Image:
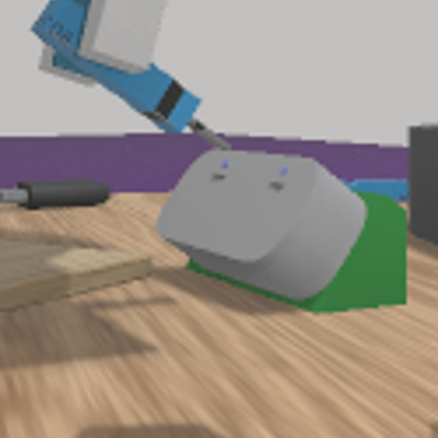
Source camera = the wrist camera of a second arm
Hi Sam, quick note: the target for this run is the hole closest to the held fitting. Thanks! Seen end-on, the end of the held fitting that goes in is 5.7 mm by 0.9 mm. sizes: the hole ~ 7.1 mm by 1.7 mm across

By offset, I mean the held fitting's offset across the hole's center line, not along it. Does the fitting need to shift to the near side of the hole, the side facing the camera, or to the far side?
near
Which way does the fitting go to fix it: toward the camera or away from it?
Toward the camera, 4 mm.
